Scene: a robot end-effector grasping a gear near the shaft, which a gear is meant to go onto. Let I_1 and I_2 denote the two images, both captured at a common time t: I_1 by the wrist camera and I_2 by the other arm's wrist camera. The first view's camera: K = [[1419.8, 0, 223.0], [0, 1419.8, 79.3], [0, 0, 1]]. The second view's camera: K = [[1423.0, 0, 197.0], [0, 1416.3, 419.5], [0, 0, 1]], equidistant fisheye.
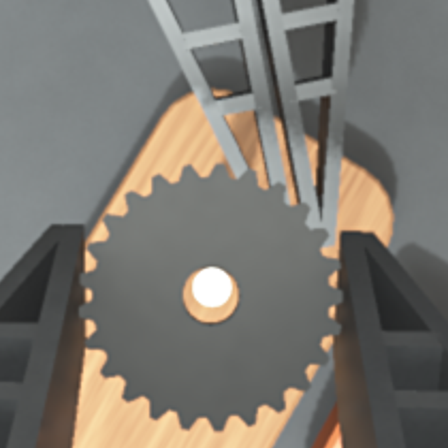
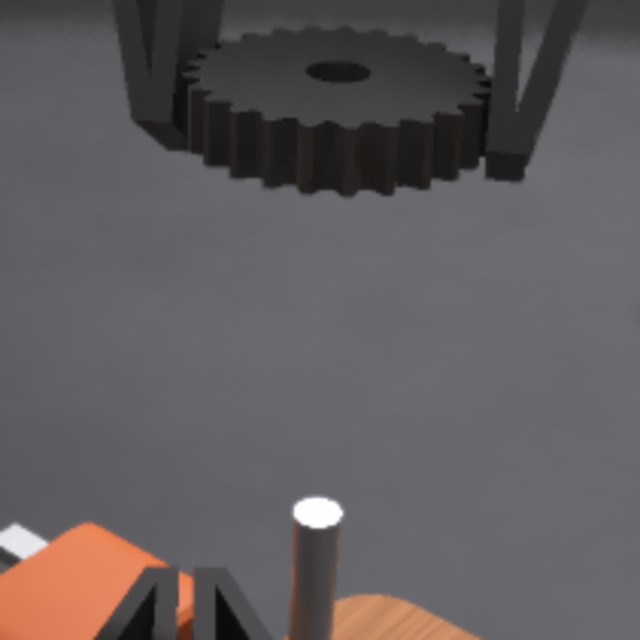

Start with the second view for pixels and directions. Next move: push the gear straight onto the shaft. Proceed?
Yes. It's lined up and straight, so push it straight on.

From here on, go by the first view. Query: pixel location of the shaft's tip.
(211, 287)

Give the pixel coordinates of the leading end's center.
(210, 294)

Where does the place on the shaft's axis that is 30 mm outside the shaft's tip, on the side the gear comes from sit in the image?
(212, 291)

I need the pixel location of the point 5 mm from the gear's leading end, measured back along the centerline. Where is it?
(211, 295)

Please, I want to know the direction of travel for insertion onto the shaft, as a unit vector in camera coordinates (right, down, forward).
[-0.01, 0.13, 0.99]

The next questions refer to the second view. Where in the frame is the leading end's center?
(336, 135)

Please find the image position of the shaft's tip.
(317, 512)

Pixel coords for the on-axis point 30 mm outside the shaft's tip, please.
(328, 299)

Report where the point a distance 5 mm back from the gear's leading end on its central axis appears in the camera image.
(337, 91)

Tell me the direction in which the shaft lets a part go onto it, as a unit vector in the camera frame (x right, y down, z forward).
[0.01, 0.83, 0.55]

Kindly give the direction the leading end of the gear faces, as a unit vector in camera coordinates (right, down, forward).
[0.01, 0.83, 0.55]

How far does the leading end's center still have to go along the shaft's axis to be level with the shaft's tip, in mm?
50.0 mm

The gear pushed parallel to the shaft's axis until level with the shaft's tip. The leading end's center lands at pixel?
(319, 512)

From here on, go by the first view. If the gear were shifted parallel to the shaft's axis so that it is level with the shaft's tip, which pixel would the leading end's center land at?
(211, 287)
